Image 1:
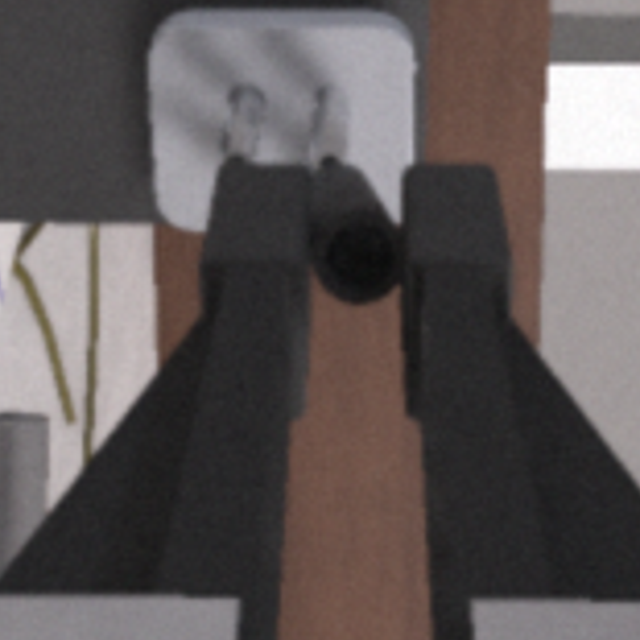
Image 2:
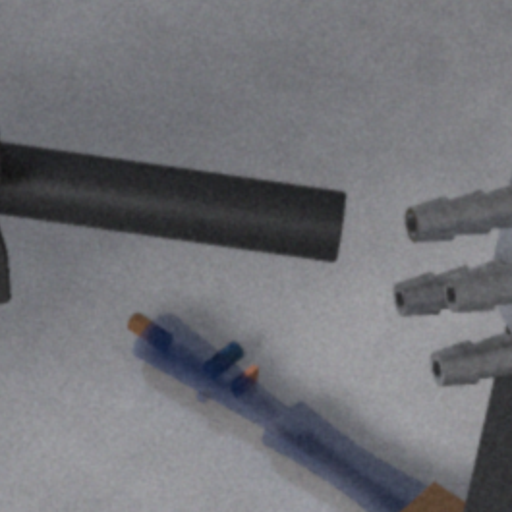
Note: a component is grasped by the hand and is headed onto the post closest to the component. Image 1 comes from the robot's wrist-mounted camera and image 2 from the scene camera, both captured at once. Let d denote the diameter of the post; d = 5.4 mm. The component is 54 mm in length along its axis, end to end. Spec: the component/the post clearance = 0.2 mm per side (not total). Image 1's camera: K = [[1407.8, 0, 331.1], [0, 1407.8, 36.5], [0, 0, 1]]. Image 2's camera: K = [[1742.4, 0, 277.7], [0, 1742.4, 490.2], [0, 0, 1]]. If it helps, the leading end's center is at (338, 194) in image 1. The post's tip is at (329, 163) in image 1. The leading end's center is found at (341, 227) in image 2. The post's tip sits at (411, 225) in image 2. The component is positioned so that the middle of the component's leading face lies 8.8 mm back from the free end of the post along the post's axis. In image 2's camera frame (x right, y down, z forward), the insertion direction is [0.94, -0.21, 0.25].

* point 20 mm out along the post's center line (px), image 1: (325, 245)
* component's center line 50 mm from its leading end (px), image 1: (357, 250)
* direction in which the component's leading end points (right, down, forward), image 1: [-0.03, 0.01, 1.00]
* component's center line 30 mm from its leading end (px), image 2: (82, 190)
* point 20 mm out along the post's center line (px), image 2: (249, 255)
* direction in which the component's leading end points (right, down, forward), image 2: [0.99, 0.14, 0.03]
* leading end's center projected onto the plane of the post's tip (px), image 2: (411, 214)
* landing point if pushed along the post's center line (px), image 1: (339, 161)
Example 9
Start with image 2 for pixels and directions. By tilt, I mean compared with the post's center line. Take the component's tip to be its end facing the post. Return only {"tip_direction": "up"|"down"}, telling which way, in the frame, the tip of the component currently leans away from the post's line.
{"tip_direction": "down"}
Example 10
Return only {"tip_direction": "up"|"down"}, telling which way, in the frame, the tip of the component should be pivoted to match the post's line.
{"tip_direction": "up"}
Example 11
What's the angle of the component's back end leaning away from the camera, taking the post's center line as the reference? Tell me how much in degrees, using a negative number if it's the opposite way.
16
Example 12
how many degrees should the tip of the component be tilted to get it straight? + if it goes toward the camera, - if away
-16°
